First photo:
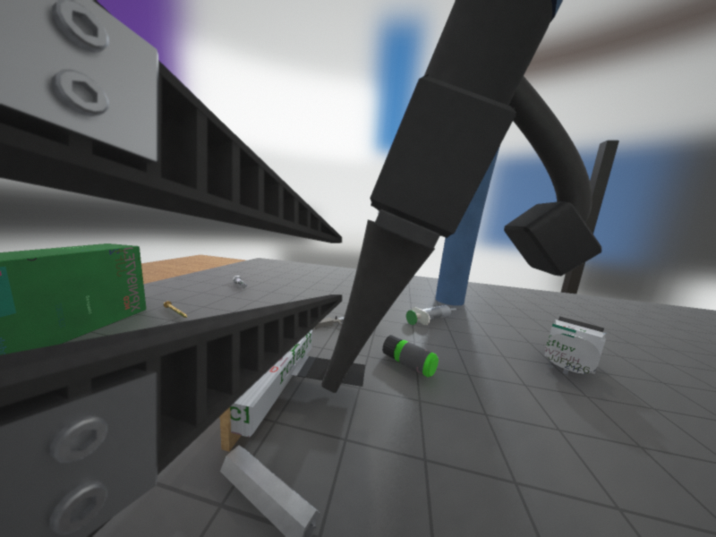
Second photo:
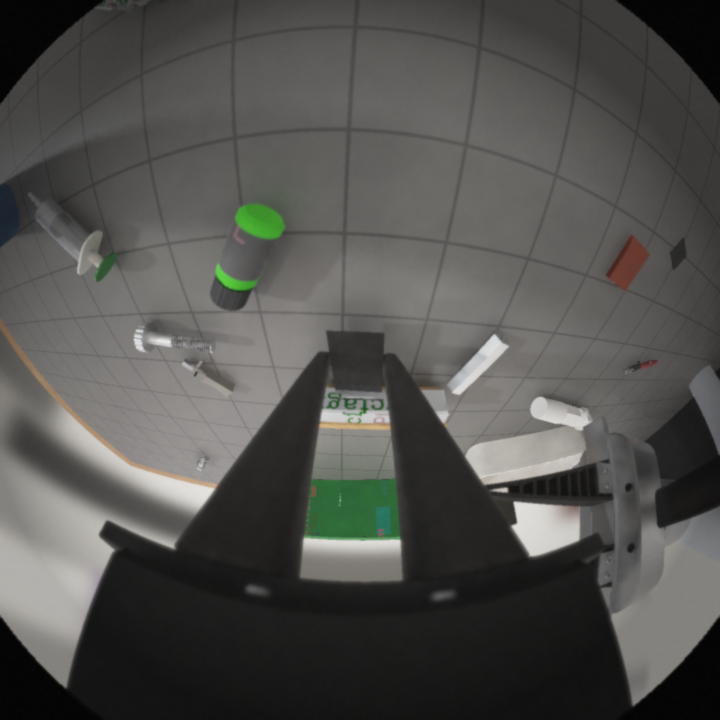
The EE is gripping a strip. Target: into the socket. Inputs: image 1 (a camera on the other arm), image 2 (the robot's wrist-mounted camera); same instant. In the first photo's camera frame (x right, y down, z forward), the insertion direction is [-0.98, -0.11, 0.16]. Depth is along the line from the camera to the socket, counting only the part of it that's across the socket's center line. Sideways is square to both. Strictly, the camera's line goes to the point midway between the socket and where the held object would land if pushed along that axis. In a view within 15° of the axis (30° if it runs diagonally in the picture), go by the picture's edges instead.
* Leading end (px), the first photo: (298, 364)
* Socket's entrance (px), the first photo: (294, 363)
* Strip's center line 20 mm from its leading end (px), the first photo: (324, 368)
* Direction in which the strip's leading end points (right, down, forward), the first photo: [-0.99, -0.11, 0.10]
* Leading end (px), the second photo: (358, 394)
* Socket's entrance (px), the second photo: (361, 398)
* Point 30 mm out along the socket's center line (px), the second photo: (363, 365)
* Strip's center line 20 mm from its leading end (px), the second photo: (357, 373)
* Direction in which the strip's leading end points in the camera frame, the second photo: [0.03, 0.69, 0.72]
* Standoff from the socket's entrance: 1.8 mm
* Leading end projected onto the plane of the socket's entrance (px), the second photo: (358, 396)
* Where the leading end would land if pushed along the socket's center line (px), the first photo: (295, 364)

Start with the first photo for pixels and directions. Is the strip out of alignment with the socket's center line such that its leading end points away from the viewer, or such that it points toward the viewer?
Toward

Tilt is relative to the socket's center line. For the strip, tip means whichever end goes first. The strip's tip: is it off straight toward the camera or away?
Toward, by 3°.

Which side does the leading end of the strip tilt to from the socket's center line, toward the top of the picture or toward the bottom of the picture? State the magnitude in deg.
1° down

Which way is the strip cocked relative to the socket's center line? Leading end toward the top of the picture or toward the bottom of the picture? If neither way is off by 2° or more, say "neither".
neither

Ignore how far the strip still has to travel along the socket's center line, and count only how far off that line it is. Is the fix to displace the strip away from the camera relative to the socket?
No

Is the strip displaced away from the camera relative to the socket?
Yes

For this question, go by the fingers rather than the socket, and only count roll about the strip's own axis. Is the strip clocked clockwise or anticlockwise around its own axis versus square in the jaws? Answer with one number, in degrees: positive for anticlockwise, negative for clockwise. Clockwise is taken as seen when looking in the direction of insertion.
-5

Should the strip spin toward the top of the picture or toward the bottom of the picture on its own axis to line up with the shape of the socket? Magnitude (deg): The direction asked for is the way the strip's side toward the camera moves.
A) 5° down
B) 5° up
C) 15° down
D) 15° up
A
